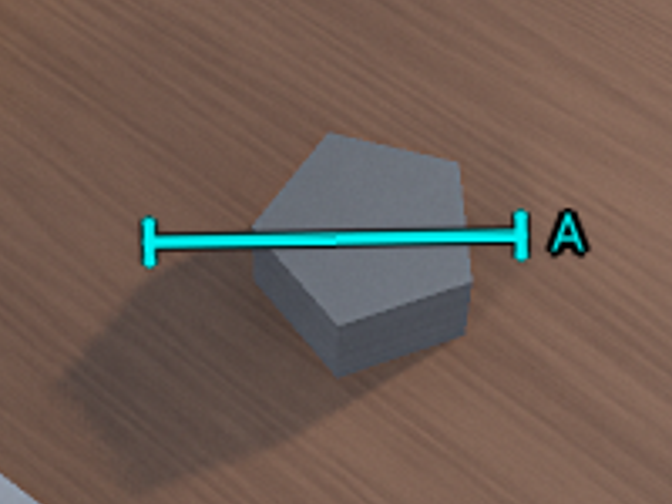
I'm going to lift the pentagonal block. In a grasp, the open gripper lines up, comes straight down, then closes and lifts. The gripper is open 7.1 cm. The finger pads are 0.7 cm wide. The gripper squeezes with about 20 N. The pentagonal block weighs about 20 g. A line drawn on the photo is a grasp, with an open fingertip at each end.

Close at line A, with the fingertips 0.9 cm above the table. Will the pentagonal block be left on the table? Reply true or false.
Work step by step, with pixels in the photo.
Open fingertips: [149, 242] and [521, 235]
Way in: clear.
The fingers overlap it by 1.1 cm from their tips.
Width at the pads: 3.9 cm
Once gripped, the pads press on it about 5° from head-on.
Weight: about 20 g
Center of mass: [368, 251], 0.4 cm horizontally from the middle of where it's gripped
The pads can hold that.
Answer: false
